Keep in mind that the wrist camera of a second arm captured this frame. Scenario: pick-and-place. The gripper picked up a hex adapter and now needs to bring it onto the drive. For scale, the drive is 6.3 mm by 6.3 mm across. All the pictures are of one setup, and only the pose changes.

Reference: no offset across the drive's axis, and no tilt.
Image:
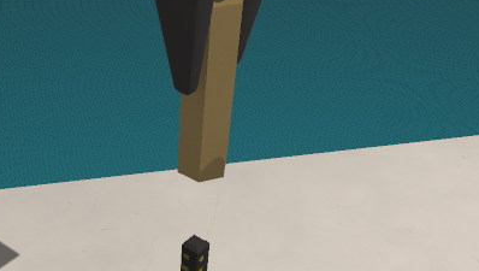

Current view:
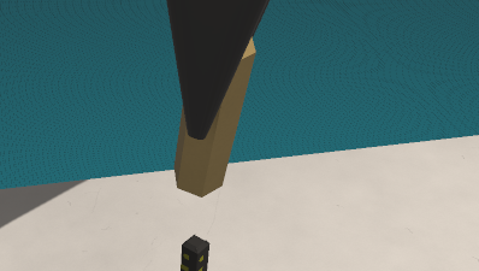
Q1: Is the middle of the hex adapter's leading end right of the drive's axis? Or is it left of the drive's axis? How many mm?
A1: left, 0.9 mm

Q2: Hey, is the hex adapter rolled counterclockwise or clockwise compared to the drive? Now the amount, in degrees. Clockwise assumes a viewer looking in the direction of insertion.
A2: counterclockwise, 16°

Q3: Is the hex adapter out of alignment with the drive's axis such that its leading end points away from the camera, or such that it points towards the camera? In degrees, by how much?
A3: away, 16°

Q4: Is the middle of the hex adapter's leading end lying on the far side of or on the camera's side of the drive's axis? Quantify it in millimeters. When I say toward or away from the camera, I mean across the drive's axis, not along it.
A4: camera's side, 0.8 mm

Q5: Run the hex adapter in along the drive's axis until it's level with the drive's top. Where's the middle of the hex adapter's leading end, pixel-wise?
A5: (193, 242)

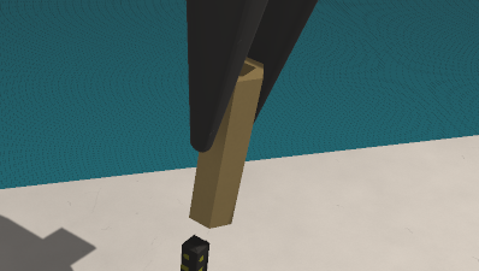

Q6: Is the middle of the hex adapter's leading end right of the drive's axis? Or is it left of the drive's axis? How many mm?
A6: right, 3.8 mm

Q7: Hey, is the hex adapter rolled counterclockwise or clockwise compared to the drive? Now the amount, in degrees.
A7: counterclockwise, 2°

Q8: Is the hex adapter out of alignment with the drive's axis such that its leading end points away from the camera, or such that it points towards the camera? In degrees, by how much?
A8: 0°

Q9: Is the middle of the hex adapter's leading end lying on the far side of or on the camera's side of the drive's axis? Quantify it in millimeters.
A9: far side, 3.0 mm

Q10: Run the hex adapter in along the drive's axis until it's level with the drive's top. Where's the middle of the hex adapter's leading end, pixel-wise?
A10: (208, 235)

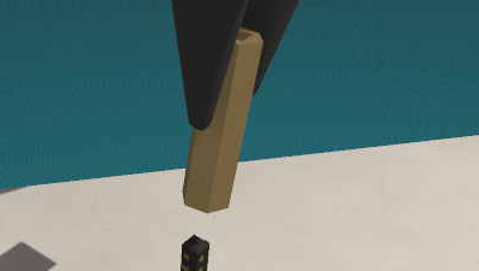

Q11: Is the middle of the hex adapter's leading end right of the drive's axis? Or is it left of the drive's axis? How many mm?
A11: right, 1.6 mm

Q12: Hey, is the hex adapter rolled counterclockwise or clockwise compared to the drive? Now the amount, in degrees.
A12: counterclockwise, 11°

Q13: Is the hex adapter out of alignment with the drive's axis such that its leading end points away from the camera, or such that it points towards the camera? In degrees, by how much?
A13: towards, 7°

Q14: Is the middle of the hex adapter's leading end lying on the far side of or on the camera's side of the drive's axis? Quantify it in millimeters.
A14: camera's side, 1.0 mm

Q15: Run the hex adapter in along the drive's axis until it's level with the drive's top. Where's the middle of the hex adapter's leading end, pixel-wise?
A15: (201, 243)

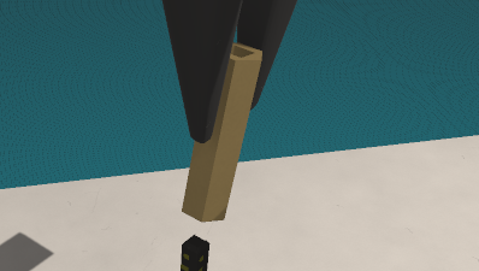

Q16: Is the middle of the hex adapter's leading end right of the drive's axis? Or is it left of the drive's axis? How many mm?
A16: right, 1.6 mm

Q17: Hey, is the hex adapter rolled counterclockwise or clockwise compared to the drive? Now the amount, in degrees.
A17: 0°

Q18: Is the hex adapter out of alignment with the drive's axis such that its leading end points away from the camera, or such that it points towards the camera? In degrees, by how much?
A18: towards, 8°

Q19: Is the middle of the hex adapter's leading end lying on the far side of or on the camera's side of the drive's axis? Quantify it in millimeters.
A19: far side, 1.7 mm

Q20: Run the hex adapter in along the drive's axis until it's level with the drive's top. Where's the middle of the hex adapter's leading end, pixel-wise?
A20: (201, 238)

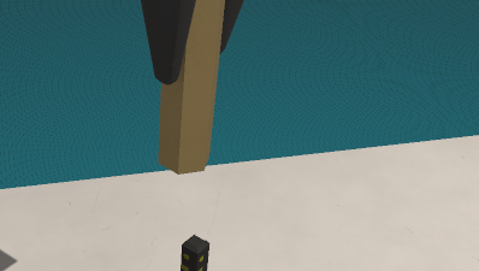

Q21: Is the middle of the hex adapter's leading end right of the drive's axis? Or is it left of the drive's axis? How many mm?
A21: left, 5.0 mm

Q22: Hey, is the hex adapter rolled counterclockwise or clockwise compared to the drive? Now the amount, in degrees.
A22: clockwise, 5°

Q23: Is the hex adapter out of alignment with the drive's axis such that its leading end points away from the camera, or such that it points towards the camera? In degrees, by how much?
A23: towards, 1°

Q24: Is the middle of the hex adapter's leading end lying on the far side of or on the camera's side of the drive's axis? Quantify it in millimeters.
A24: camera's side, 1.1 mm

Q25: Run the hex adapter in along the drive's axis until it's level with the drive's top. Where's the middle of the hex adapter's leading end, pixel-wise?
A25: (179, 242)

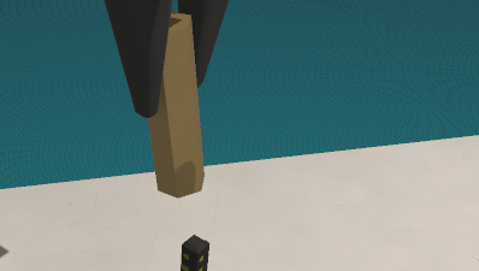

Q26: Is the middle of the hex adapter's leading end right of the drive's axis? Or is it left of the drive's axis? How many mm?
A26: left, 5.4 mm

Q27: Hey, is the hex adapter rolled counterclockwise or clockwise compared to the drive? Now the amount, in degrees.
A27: 0°

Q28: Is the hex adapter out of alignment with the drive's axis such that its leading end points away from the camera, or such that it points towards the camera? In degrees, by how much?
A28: towards, 1°

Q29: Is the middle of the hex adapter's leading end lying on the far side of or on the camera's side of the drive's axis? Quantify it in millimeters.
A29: far side, 3.4 mm

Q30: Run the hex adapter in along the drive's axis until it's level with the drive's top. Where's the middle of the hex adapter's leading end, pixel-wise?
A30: (178, 232)

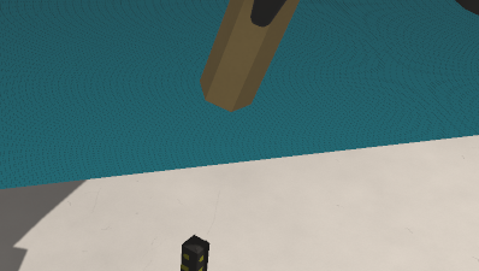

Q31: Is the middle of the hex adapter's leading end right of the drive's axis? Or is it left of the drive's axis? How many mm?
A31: right, 4.4 mm

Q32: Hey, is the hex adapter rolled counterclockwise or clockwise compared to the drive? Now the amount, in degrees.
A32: counterclockwise, 20°

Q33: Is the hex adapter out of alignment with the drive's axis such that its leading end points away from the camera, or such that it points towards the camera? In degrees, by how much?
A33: away, 9°

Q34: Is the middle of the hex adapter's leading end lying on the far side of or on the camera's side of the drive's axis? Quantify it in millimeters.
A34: far side, 4.4 mm

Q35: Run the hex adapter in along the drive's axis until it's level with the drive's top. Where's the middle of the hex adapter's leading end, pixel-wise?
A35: (211, 233)
